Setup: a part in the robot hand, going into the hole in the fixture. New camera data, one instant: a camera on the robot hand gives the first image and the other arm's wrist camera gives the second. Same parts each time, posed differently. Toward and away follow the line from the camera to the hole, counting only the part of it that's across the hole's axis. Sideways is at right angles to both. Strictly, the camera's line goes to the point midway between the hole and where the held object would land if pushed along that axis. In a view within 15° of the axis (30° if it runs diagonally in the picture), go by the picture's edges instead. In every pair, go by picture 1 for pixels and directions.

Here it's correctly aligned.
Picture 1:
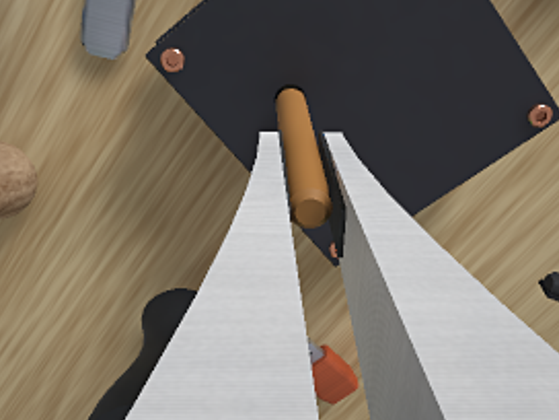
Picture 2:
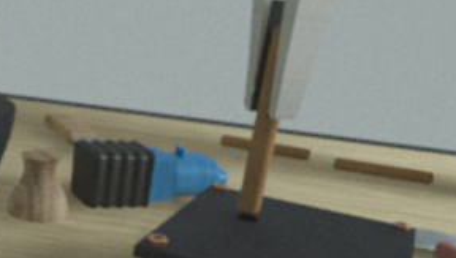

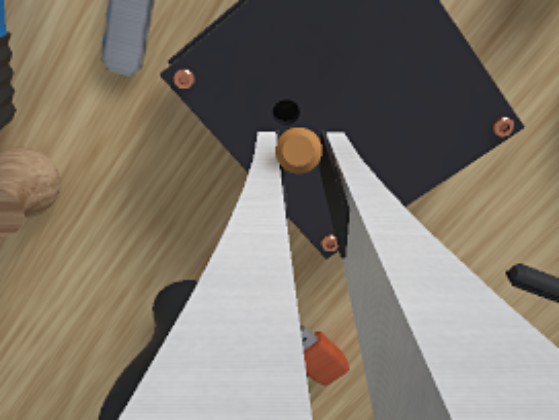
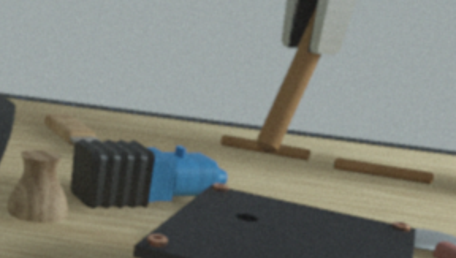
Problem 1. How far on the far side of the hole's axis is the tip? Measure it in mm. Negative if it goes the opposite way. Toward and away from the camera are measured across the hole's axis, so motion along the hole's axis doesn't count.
3.1
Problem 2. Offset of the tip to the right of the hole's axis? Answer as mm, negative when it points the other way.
4.0
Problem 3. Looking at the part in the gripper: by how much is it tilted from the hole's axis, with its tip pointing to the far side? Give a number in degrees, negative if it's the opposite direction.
24
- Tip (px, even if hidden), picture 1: [306, 151]
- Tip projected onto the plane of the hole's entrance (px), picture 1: [300, 119]
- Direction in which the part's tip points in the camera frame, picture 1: [0.12, -0.01, 0.99]

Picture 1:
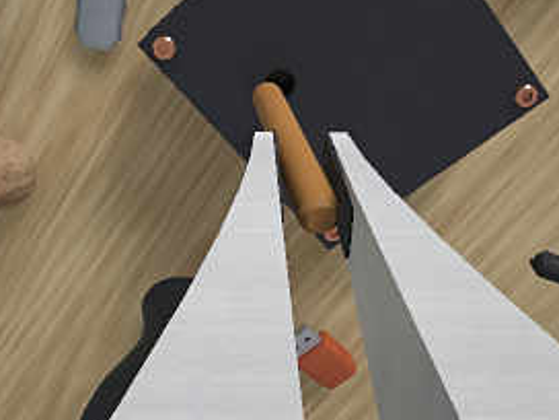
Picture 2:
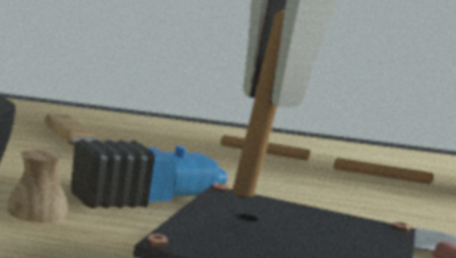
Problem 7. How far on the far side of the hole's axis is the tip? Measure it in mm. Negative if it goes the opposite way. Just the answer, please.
0.3
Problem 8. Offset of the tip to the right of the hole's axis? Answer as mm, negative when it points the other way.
-4.0
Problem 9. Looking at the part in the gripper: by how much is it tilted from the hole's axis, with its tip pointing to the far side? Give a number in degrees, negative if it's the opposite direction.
-4
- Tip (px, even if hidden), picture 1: [266, 94]
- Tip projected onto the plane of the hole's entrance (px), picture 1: [266, 87]
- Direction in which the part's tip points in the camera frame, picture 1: [-0.13, -0.45, 0.89]

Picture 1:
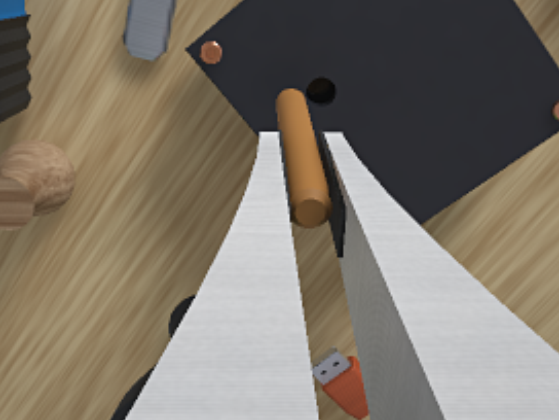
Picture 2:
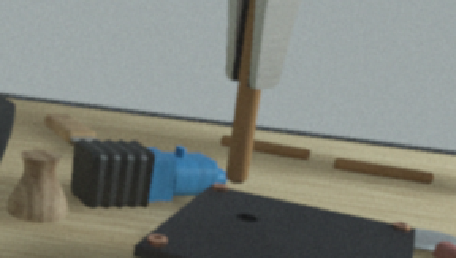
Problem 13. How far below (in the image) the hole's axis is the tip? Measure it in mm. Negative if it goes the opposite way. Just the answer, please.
0.5
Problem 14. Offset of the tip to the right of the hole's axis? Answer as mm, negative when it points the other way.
-9.1
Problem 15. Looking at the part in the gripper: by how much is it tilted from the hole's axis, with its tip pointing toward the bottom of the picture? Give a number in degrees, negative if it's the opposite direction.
-6
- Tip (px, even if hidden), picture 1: [290, 101]
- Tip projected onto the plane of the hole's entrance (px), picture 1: [289, 93]
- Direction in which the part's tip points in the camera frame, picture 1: [0.00, -0.40, 0.92]

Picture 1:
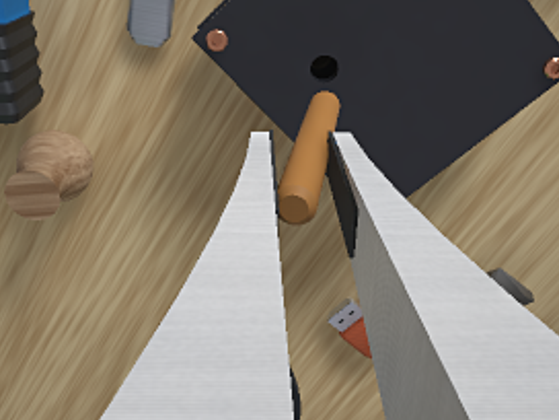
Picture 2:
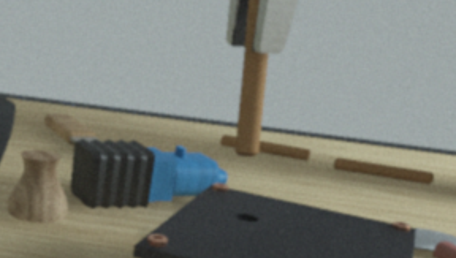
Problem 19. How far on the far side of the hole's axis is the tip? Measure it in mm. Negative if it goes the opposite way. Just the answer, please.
3.0
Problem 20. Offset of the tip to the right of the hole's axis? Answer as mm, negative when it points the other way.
-3.4
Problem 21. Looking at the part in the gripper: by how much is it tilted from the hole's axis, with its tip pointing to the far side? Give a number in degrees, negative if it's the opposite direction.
5
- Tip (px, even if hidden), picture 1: [325, 104]
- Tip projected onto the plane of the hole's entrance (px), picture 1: [317, 82]
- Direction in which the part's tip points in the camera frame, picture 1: [0.20, -0.37, 0.90]

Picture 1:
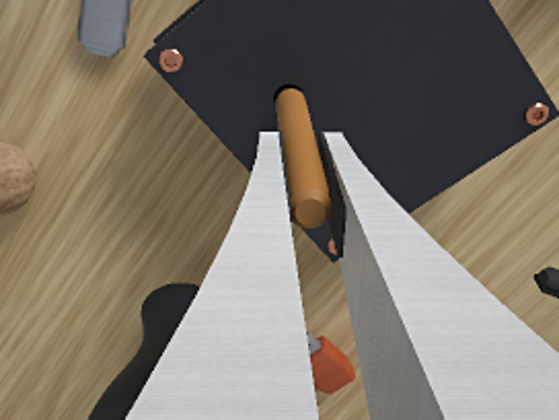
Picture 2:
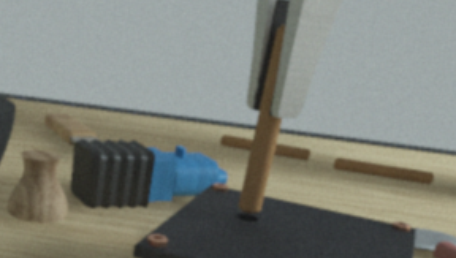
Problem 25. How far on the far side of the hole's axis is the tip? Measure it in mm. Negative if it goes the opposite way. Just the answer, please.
0.0
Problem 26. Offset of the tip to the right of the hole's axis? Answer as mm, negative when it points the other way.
0.3
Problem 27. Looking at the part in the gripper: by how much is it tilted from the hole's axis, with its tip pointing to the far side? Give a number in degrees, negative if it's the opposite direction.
2
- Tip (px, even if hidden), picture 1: [290, 101]
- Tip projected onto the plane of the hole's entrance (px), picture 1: [289, 98]
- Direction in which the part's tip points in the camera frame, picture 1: [0.00, -0.40, 0.92]
